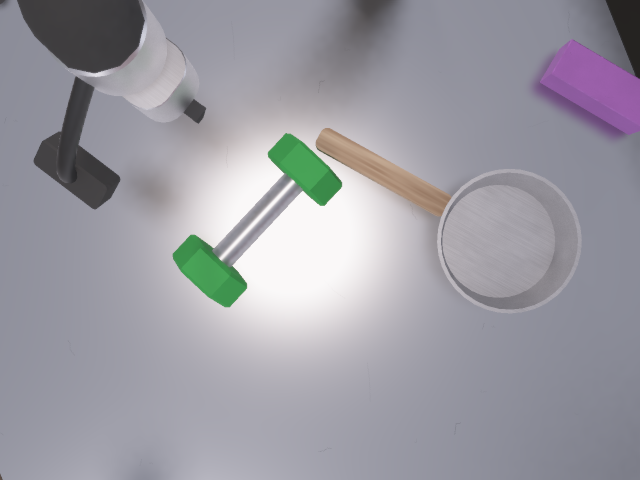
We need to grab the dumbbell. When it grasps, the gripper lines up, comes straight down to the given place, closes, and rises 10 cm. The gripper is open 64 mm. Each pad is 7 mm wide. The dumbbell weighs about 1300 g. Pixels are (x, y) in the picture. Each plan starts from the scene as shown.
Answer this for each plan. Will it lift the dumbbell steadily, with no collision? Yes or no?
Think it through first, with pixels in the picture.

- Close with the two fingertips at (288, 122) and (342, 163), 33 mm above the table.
Way in: a finger hits the pan at (345, 159).
Answer: No

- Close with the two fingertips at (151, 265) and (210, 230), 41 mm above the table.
Way in: clear.
The fingers overlap it by 10 mm from their tips.
They meet a corner or a slope.
That's too steep for friction to hold.
Answer: No
